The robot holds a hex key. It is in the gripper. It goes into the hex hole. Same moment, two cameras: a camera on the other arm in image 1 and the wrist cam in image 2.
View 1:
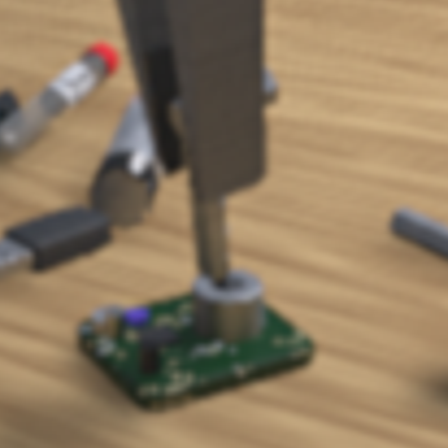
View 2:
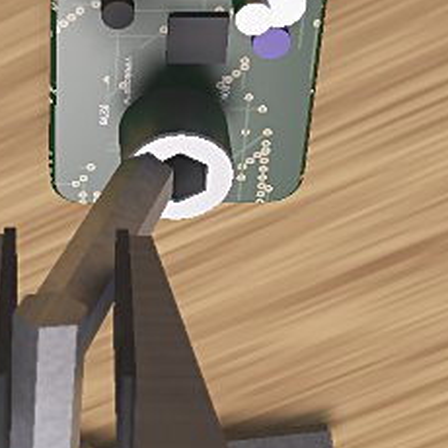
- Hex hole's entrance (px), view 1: [227, 283]
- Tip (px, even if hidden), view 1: [213, 268]
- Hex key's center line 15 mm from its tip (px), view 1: [209, 223]
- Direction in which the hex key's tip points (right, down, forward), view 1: [0.04, 0.56, 0.83]
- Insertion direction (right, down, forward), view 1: [-0.01, 0.84, 0.54]
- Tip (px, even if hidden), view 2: [147, 177]
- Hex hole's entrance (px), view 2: [178, 178]
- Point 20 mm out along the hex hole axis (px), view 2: [190, 273]
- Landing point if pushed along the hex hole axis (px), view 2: [144, 142]
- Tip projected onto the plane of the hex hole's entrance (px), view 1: [214, 299]

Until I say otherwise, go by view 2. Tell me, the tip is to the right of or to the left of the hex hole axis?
Left

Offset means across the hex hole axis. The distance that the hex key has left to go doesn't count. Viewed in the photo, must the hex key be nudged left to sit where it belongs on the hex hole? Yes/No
No

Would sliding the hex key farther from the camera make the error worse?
No

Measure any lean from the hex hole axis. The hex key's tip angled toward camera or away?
away

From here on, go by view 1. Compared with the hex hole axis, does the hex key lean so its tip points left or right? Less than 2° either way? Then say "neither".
Right
